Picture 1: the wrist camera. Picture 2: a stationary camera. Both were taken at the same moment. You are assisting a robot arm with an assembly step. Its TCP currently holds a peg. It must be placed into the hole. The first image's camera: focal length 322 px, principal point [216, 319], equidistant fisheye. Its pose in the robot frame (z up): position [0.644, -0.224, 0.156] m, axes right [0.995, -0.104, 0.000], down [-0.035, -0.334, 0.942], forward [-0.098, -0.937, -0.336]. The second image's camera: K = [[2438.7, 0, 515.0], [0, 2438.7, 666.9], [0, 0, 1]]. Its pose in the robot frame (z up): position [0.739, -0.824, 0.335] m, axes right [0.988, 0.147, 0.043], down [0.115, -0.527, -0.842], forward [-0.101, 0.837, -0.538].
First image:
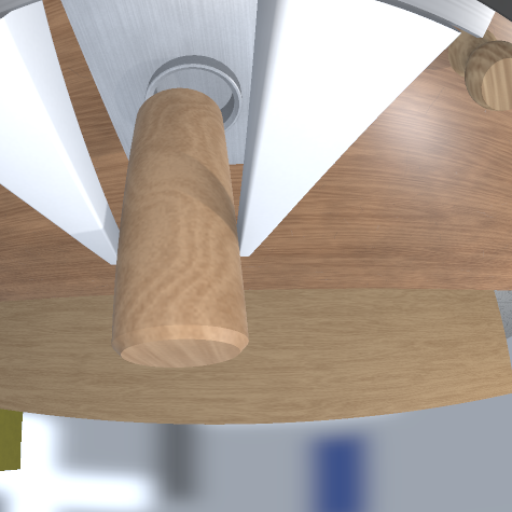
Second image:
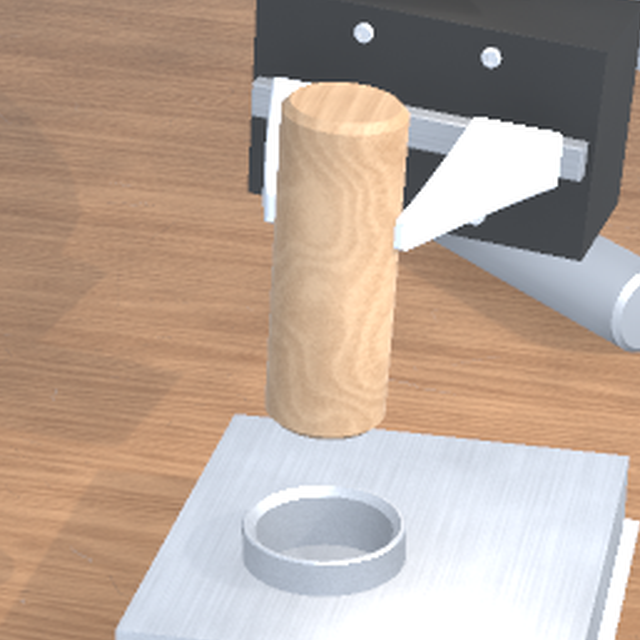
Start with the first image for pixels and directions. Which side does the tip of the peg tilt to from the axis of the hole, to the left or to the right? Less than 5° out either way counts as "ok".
ok

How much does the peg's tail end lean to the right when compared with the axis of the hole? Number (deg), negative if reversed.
4

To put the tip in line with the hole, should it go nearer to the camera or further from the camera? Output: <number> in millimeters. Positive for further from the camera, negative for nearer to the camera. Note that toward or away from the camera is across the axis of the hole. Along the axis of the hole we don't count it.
8.9

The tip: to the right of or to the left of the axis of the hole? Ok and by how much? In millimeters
left, 4.5 mm

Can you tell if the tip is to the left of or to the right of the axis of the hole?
left
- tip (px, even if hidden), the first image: [179, 120]
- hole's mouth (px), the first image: [192, 105]
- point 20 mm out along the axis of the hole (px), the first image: [190, 132]
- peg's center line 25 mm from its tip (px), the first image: [178, 167]
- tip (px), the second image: [324, 414]
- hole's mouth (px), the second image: [324, 522]
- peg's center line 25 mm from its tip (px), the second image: [330, 323]
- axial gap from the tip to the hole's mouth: 25.0 mm
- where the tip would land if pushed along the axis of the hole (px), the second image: [324, 503]
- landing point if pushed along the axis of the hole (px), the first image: [184, 87]

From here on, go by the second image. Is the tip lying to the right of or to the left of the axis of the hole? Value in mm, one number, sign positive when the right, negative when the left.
0.1
